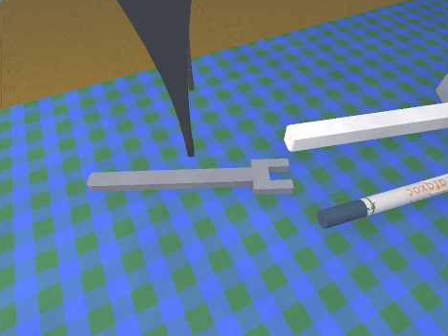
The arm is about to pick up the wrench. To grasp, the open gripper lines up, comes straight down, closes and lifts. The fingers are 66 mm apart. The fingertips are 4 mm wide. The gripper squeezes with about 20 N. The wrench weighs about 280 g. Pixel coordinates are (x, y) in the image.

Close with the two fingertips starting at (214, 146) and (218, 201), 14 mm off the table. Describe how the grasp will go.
The fingers miss it, and close on air.
